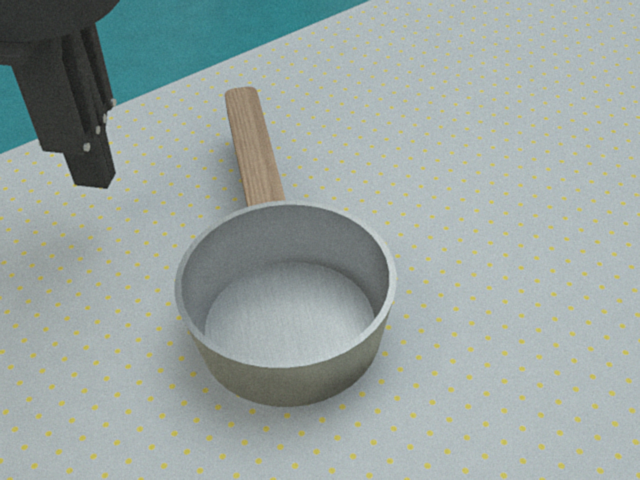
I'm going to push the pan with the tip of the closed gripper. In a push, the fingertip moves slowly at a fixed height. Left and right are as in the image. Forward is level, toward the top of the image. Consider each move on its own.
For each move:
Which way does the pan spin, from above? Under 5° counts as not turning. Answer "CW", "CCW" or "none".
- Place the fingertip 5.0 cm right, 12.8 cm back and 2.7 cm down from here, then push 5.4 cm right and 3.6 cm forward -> CCW
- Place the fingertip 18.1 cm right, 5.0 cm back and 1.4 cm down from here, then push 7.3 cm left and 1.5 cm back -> CCW
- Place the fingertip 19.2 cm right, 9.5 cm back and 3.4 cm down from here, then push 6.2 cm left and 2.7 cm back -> CW
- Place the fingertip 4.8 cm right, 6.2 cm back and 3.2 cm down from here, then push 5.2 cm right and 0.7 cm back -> none
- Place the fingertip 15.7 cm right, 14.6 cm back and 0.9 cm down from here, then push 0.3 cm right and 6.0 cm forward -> CCW
